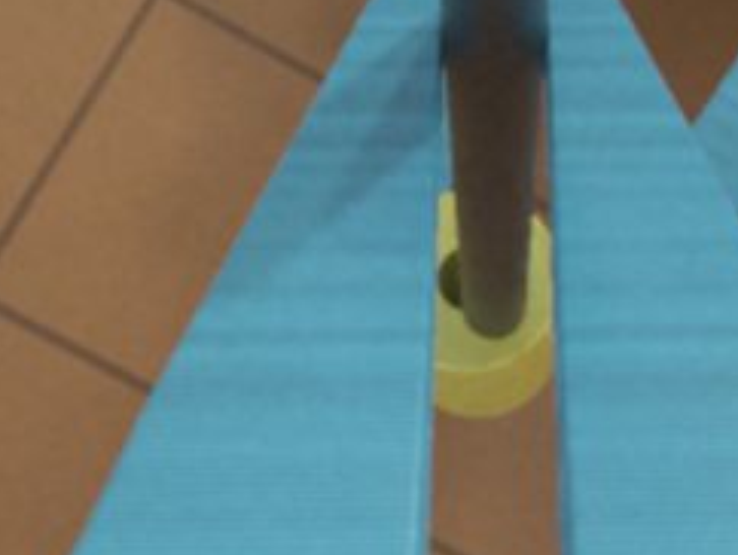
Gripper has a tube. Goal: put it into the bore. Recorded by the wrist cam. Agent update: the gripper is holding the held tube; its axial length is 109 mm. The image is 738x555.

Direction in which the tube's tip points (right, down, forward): [-0.03, 0.44, 0.90]
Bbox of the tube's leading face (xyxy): [461, 274, 526, 339]
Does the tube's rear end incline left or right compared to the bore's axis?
Right
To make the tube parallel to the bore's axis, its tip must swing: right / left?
Right
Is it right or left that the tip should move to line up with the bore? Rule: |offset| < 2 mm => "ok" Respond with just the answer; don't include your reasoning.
Left
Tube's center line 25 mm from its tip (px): [494, 250]
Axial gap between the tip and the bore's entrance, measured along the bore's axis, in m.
Can't tell exactly from nearly end-on: probably 0.0000 to 0.0140 m. A side view would settle it.
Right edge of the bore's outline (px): [502, 278]
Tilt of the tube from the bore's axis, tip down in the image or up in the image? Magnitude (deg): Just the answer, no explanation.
0°
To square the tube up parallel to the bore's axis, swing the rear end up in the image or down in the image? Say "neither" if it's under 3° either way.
neither
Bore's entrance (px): [469, 278]
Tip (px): [494, 306]
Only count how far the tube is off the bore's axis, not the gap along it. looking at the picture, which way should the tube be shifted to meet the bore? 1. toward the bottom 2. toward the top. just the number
2
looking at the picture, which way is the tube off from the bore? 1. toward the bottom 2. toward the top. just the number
1
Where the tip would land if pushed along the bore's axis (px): [494, 307]
